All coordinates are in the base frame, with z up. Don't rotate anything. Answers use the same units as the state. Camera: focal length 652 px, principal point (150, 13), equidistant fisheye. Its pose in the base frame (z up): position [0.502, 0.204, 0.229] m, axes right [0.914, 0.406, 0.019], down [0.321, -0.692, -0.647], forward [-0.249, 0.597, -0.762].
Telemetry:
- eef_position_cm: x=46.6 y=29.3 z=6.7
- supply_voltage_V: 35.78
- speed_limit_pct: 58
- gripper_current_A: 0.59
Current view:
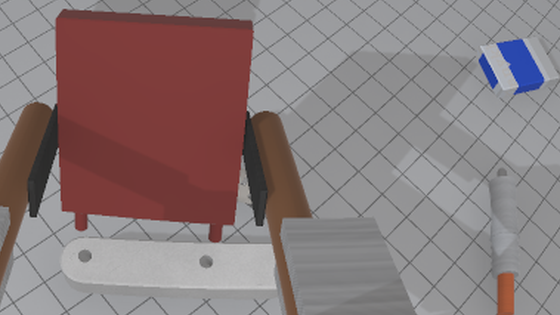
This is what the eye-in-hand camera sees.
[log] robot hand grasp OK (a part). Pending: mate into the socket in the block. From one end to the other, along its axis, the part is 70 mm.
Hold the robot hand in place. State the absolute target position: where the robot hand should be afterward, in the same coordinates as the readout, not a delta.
x=46.6 y=29.3 z=6.7
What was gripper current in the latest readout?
0.59 A
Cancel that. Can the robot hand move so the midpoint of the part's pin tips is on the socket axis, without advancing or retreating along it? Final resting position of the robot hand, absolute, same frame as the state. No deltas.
x=46.6 y=29.3 z=6.7
